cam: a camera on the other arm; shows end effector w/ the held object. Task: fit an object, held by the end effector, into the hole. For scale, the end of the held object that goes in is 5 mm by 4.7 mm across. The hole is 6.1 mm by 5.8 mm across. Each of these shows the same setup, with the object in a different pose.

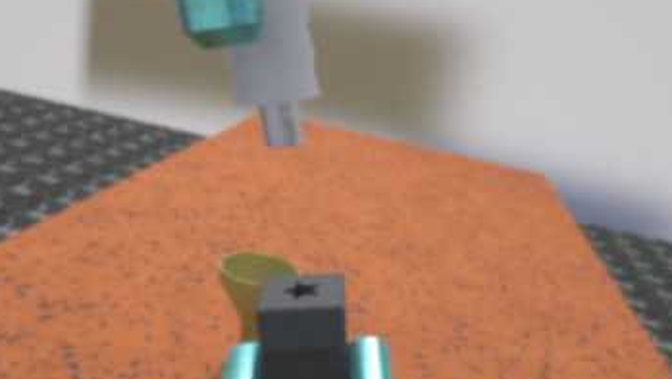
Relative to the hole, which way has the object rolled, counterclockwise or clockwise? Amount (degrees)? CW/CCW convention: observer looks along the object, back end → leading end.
12.7 deg clockwise

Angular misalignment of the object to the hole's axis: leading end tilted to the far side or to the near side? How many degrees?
2.4 deg to the near side

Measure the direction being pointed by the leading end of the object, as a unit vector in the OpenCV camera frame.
[0.14, 0.92, 0.36]

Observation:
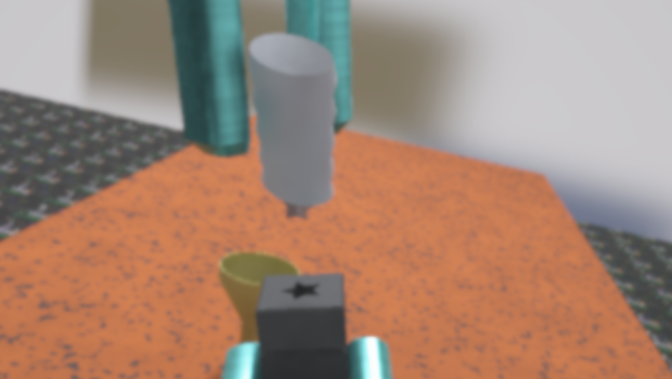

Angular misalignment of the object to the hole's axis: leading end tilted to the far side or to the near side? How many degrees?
33.9 deg to the far side

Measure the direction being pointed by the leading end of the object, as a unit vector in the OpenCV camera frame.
[-0.02, 0.55, 0.84]

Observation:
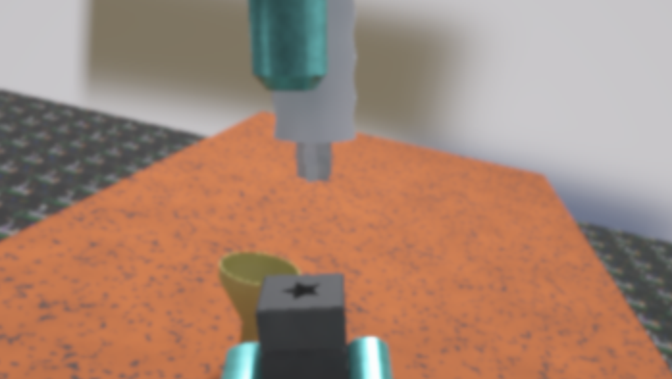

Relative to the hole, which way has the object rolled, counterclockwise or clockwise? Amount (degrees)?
7.0 deg clockwise

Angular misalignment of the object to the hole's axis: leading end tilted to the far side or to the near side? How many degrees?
1.2 deg to the far side

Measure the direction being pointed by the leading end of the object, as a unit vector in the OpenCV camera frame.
[0.01, 0.91, 0.41]

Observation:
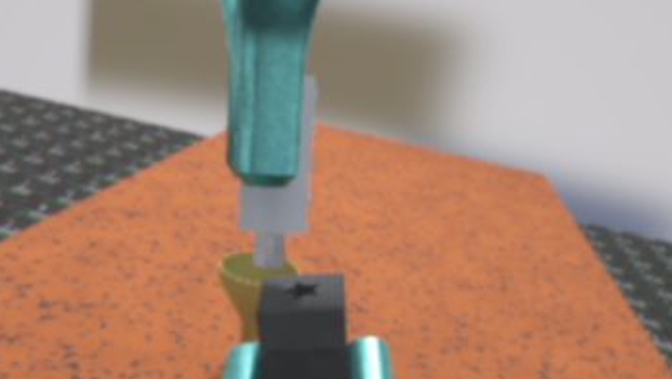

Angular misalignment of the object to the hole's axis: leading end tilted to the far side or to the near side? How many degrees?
10.1 deg to the near side

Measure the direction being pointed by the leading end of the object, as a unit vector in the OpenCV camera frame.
[-0.07, 0.97, 0.21]

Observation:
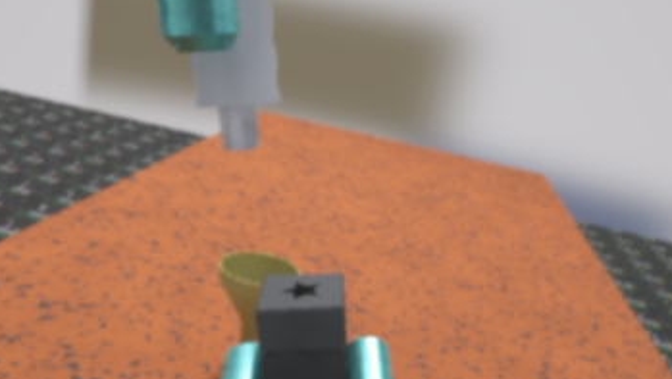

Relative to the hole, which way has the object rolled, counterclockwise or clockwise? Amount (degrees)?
0.0 deg

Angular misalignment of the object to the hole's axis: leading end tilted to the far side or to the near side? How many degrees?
6.7 deg to the near side

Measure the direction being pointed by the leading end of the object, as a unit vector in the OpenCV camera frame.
[0.06, 0.96, 0.28]
